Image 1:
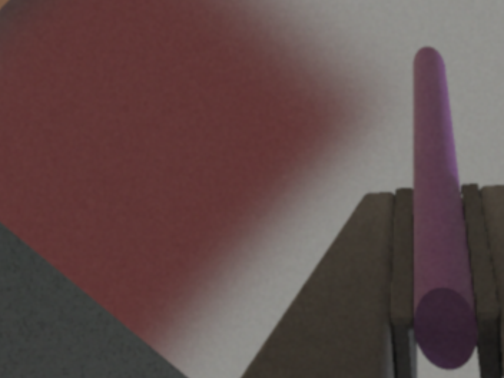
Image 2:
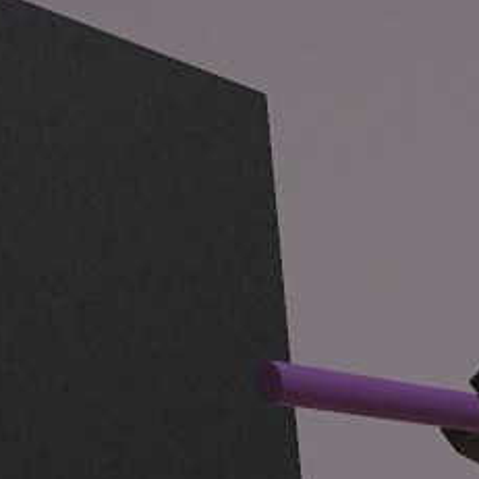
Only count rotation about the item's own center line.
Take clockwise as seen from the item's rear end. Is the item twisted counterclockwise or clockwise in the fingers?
counterclockwise
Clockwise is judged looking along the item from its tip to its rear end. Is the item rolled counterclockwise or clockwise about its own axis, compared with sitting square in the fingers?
clockwise
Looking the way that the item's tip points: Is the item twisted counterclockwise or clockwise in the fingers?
counterclockwise
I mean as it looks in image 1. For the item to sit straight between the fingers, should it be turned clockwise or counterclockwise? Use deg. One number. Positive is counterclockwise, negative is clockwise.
-6
